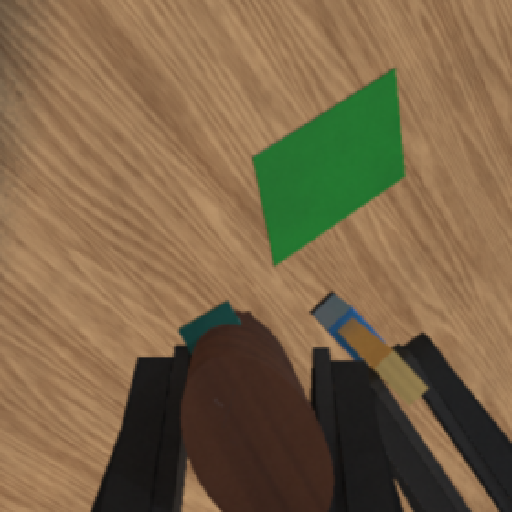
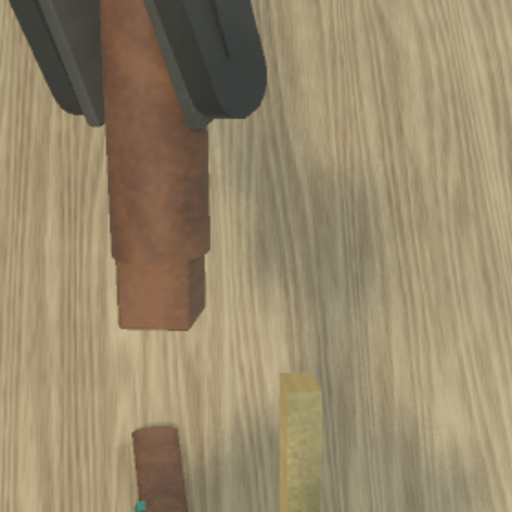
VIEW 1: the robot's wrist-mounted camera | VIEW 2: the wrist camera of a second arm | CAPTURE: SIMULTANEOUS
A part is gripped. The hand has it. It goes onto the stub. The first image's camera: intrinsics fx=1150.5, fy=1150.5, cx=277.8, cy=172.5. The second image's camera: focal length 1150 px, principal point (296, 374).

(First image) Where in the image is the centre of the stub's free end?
(401, 378)

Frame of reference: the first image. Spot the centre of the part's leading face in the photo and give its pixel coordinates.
(244, 363)

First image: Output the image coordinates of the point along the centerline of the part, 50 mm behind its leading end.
(253, 421)

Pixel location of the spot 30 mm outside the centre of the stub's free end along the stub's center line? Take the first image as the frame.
(436, 410)

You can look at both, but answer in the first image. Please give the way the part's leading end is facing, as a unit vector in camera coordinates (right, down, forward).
[-0.05, 0.04, 1.00]

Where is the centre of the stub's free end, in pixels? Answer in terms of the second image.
(300, 381)

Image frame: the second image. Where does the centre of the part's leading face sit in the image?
(163, 318)

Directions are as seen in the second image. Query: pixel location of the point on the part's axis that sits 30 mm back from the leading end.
(156, 93)

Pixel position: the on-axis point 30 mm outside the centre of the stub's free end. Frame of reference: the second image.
(300, 136)

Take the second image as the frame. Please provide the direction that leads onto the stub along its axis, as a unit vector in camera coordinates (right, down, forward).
[0.00, 0.96, 0.29]

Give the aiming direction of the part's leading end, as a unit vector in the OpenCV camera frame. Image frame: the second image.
[0.00, 0.96, 0.29]

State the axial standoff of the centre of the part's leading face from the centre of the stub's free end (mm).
3.9 mm

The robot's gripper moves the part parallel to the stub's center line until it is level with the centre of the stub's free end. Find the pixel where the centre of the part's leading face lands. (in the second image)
(164, 345)

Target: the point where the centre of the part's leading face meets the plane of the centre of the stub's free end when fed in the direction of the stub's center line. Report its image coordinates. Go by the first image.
(244, 360)

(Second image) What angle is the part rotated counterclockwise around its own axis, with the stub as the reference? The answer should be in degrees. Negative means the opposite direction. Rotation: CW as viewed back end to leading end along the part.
-13

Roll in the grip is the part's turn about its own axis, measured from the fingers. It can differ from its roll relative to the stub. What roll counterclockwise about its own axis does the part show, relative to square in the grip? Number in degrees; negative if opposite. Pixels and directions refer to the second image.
+31

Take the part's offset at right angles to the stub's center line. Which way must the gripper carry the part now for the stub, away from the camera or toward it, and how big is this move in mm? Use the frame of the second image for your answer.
Toward the camera, 17.9 mm.

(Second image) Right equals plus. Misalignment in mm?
-17.6 mm

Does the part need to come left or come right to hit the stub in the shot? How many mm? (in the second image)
Right, 17.6 mm

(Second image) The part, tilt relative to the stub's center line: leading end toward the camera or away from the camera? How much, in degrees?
0°
